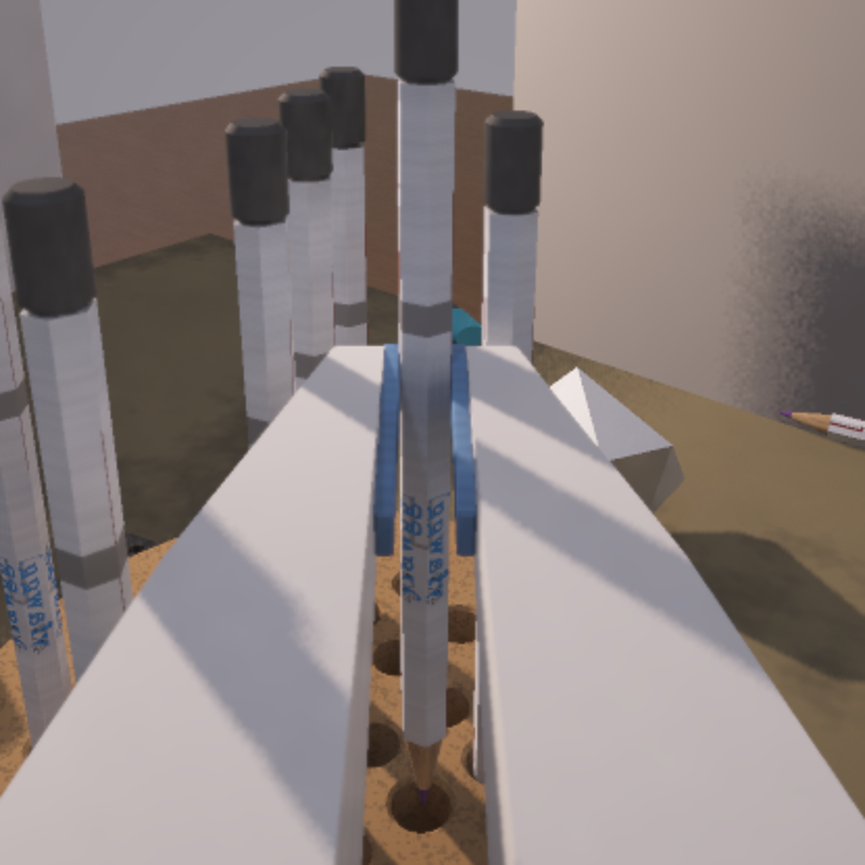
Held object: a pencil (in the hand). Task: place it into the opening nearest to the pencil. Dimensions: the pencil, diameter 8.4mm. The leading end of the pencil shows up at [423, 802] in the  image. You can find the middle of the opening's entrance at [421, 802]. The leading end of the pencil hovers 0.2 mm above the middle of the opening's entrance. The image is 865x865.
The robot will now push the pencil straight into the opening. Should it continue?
Yes. It's lined up and straight, so guide it straight in.
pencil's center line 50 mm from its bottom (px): [424, 564]
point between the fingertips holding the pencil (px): [425, 361]
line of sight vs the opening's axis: 41°
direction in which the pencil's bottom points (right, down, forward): [0.00, 0.94, 0.34]
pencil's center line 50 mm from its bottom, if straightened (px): [423, 564]
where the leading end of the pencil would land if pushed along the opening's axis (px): [423, 802]
